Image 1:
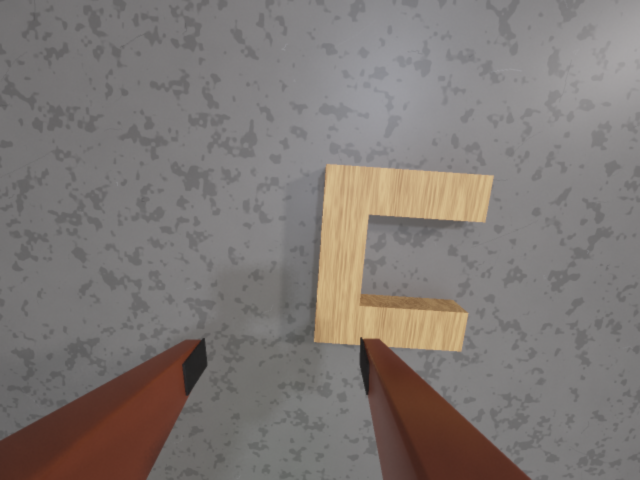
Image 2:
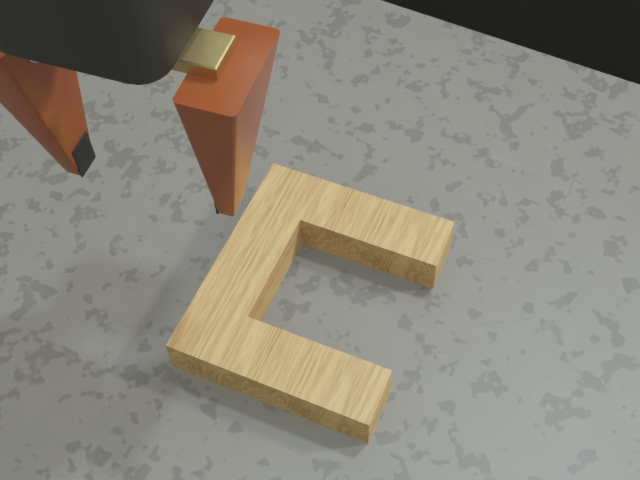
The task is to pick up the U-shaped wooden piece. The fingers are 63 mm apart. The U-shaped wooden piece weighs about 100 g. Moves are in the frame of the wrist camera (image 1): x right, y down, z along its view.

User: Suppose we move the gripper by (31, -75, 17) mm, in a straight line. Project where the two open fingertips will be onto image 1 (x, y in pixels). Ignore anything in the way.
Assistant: (287, 179) and (420, 178)

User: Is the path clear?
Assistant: Yes.

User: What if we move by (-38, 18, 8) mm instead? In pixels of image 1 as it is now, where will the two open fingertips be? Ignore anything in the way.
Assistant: (127, 384) and (270, 383)

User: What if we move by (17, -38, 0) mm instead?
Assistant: (246, 260) and (400, 258)
